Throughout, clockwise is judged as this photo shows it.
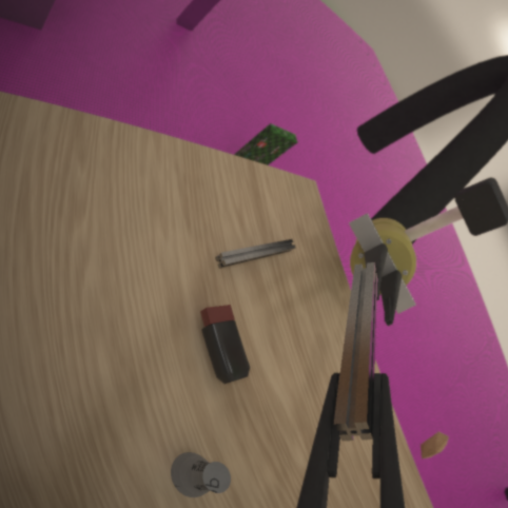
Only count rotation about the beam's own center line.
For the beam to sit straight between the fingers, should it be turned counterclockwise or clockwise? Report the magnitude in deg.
Clockwise, 9°

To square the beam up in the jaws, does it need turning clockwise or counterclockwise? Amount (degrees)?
Clockwise, 9°
